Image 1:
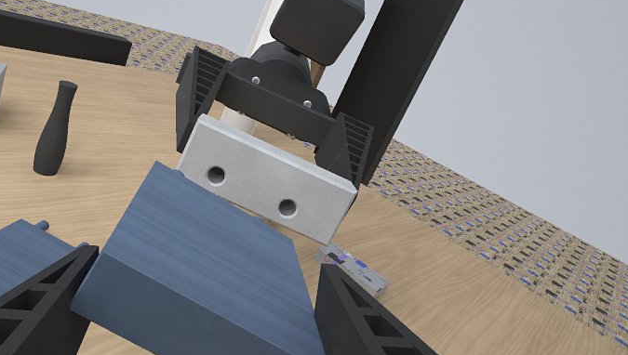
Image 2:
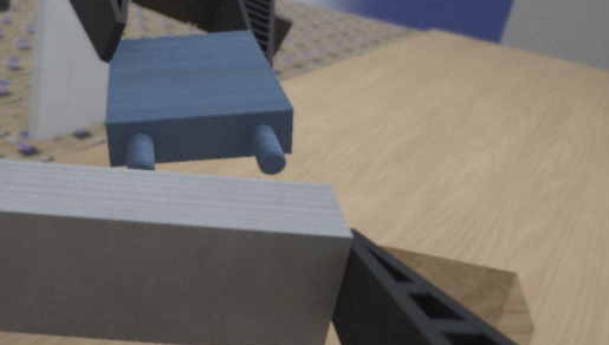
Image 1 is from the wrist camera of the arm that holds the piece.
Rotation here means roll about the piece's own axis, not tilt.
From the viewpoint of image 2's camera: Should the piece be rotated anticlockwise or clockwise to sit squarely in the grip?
Clockwise
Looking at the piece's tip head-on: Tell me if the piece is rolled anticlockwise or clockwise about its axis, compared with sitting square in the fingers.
Anticlockwise
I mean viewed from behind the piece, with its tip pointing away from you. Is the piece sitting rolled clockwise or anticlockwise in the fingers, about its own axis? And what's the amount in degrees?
Clockwise, 27 degrees
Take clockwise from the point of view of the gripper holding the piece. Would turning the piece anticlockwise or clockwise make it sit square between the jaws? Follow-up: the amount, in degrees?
Anticlockwise, 27 degrees
